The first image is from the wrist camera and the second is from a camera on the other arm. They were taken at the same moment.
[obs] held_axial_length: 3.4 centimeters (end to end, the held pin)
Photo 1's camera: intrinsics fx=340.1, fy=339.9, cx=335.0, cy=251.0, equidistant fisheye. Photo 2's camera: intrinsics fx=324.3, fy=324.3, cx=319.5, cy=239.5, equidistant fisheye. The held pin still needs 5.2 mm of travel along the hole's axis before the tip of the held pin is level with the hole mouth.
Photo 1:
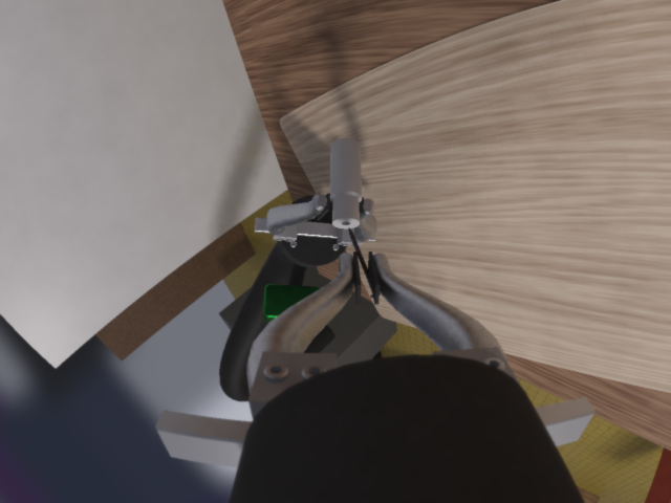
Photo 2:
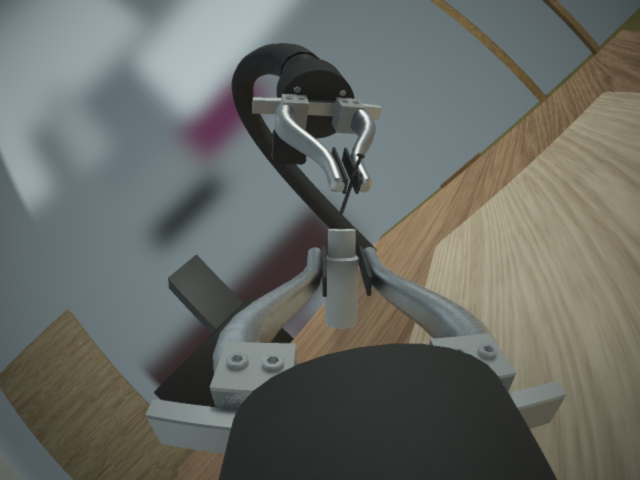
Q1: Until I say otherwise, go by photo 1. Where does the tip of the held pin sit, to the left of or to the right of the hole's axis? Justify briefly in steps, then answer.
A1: Tip at (348, 227), hole at (346, 223)
Gap along the axis ≈ 5.2 mm
Pushed straight in, it lands at (348, 217)
Its miss has a component of 2.7 px to the right
Scale that way ≈ 2.09 px/mm
Offset = 2.7 / 2.09 = 1.3 mm
=> right
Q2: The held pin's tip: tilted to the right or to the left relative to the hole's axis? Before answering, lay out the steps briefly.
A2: Tip at (348, 227)
20 mm back along its center line: (364, 266)
If it were straight, that would be at (349, 268)
The difference has a component of 15.3 px to the right
At about 2.25 px/mm, that's 15.3 / 2.25 = 6.8 mm
Its tail end leans asin(6.8 / 20) = 20° that way, so its tip points to the left
=> left
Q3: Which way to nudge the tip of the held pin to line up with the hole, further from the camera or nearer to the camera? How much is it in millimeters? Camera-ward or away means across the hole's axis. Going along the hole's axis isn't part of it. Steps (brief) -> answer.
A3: Photo 1: tip at (348, 227), hole at (346, 223)
Photo 2: tip at (339, 218), hole at (341, 229)
Let g be the gap along the axis, d the offset away from photo 1's camera, and s the offset to the right in photo 1
s ≈ 1.3 mm
In photo 1 it looks 1.7 mm out along the axis: 0.92 g + 0.4 d = 1.7
In photo 2 it looks 5.7 mm out along the axis: 1.0 g - 0.07 d + 0.02 s = 5.7
Solving: g = 5.1 mm, d = -7.6 mm
=> 7.6 mm further
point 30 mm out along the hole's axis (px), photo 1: (346, 283)
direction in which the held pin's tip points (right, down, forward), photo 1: [-0.33, -0.89, 0.31]
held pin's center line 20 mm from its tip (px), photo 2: (352, 180)
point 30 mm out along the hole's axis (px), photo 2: (341, 166)
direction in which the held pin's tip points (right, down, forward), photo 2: [-0.32, 0.95, 0.02]
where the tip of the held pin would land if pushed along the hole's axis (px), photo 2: (339, 228)
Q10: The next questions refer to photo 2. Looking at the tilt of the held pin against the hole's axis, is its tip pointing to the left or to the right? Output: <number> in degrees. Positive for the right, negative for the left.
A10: -19
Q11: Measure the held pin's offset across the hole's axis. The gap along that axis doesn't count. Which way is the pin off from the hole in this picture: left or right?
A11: left
